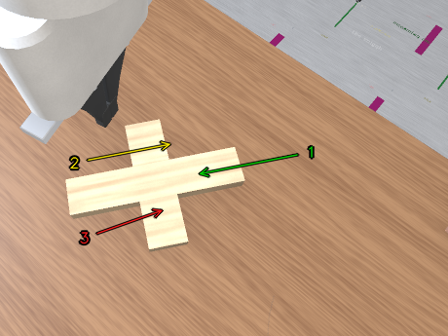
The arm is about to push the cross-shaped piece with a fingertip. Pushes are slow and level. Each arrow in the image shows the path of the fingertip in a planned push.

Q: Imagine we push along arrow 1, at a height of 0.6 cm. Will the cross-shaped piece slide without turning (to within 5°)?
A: Yes.
